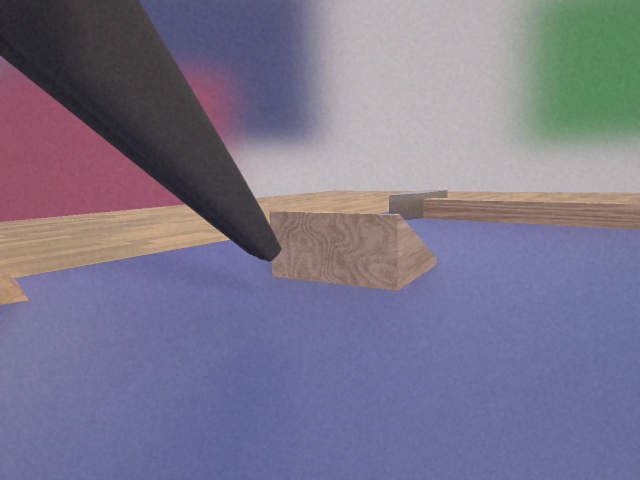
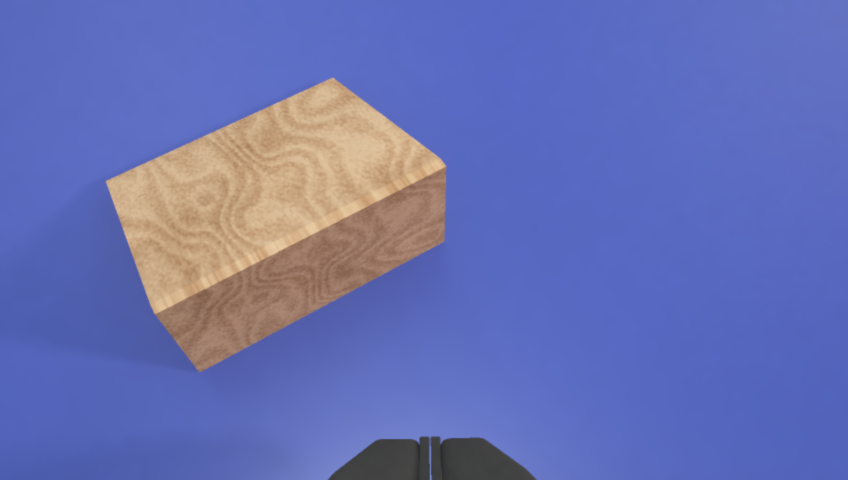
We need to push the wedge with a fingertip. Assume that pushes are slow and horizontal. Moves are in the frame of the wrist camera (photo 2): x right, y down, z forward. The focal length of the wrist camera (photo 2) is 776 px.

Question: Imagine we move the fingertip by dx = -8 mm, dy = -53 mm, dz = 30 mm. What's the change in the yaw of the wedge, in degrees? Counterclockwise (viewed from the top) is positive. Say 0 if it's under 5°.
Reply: 35
